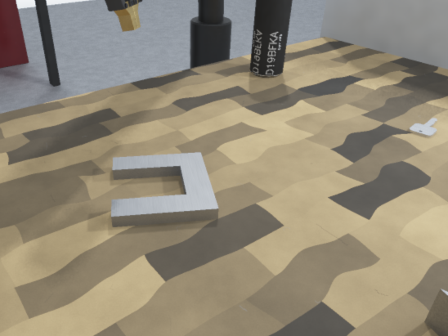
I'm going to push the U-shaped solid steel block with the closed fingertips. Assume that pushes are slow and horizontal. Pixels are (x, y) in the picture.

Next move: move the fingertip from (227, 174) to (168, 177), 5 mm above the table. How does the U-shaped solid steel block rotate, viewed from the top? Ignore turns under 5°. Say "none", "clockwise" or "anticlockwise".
anticlockwise
